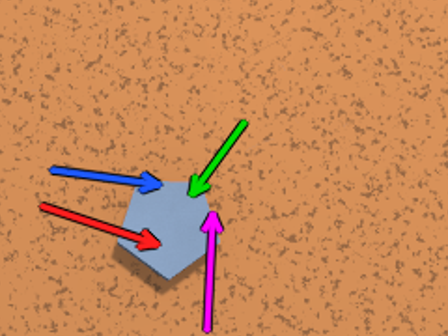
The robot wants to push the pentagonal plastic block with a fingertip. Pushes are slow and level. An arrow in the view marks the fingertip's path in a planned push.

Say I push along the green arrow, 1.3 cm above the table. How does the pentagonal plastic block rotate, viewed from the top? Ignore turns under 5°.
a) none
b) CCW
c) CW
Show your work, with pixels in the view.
The push goes from [244, 122] to [192, 193].
In the view, it goes mostly down.
The center of mass is at [168, 226].
The push's line passes through the center of mass.
Pushing down, through the center of mass, slides it with almost no turn.
Answer: a
